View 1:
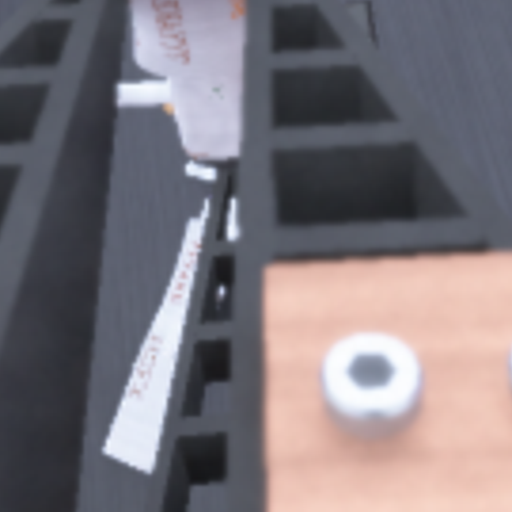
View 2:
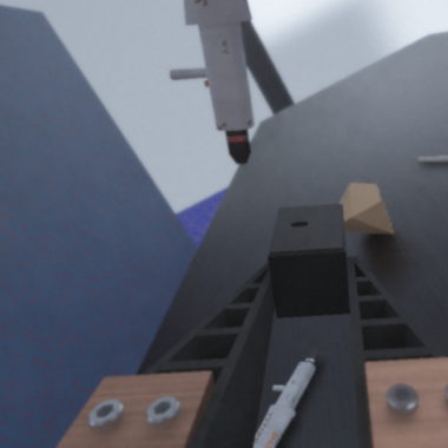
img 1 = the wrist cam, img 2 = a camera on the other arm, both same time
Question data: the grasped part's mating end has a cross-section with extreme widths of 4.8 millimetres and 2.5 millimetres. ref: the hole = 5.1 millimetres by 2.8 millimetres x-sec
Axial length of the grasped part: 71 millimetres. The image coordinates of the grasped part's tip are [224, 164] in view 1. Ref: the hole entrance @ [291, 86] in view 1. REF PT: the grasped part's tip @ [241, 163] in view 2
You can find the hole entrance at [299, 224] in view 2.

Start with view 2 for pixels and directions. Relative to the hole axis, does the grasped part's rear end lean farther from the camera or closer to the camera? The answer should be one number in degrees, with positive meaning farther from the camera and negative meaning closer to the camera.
0
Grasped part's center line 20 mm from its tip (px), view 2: [226, 71]
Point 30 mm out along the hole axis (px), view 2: [288, 123]
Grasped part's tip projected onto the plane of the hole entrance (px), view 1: [241, 247]
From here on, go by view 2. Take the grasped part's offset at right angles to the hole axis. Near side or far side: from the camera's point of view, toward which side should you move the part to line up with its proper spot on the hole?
Far side
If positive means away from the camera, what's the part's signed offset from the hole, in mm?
-18.7 mm
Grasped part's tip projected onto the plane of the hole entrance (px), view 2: [258, 268]
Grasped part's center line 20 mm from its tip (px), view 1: [209, 89]
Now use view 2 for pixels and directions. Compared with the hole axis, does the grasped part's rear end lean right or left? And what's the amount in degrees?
0 deg
